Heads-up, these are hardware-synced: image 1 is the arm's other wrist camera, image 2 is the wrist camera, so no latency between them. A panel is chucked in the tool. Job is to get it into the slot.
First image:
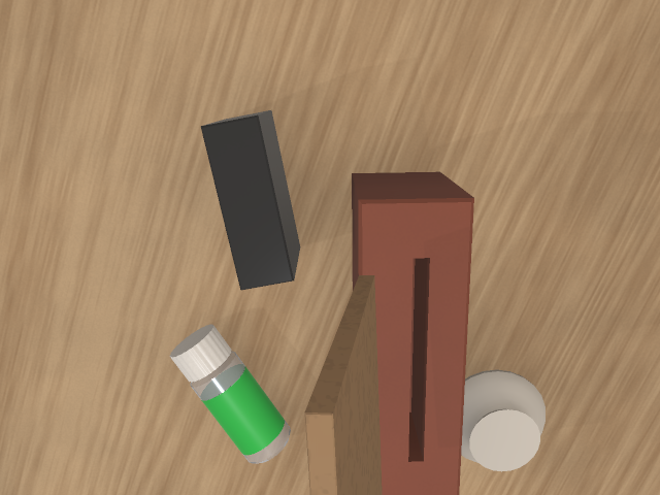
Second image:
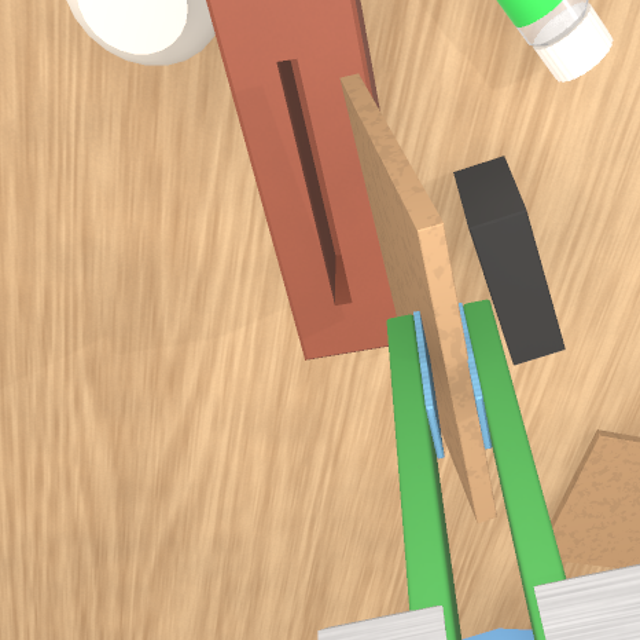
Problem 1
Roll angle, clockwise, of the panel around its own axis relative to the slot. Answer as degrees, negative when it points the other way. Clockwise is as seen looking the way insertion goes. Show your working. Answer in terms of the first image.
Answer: Across its leading end, its midline runs from (363,391) to (378,391)
Matched to the slot, that would run from (363,391) to (378,392)
So it's rolled about 2° anticlockwise
Final answer: -2

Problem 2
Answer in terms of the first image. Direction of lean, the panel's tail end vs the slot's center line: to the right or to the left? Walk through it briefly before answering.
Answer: Leading end at (371,391)
30 mm back along its center line: (359,454)
If it were straight, that would be at (380,459)
The difference has a component of 19.3 px to the left
At about 4.4 px/mm, that's 19.3 / 4.4 = 4.4 mm
Its tail end leans asin(4.4 / 30) = 8° that way, so its leading end points to the right
Final answer: Left

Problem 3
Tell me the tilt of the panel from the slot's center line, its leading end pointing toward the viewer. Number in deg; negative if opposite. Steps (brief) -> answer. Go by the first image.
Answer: Leading end at (371,391)
30 mm back along its center line: (359,454)
If it were straight, that would be at (380,459)
The difference has a component of 8.2 px toward the viewer
At about 3.83 px/mm, that's 8.2 / 3.83 = 2.1 mm
Its tail end leans asin(2.1 / 30) = 4° that way, so its leading end points away from the viewer
Final answer: -4

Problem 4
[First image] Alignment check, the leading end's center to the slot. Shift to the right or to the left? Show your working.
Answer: Leading end at (371,391), slot at (418,365)
Gap along the axis ≈ 15.5 mm
Pushed straight in, it lands at (367,365)
Its miss has a component of 49.8 px to the left
Scale that way ≈ 3.31 px/mm
Offset = 49.8 / 3.31 = 15.0 mm
Final answer: Right

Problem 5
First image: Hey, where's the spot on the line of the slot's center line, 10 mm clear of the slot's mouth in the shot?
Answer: (423,381)

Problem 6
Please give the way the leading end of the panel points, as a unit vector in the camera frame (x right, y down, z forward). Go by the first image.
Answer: [0.16, -0.23, 0.96]

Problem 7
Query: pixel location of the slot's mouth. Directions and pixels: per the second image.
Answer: (317,192)

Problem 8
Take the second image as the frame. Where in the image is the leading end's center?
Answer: (380,210)

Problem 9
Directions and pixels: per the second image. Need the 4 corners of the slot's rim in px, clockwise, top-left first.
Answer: (276,61), (297,58), (352,302), (335,305)

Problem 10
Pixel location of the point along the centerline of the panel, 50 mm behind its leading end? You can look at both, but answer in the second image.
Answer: (431,324)

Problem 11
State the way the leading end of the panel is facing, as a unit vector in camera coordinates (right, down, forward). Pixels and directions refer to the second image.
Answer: [-0.28, -0.54, 0.79]

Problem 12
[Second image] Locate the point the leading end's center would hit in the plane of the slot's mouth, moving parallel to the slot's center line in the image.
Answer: (378,183)
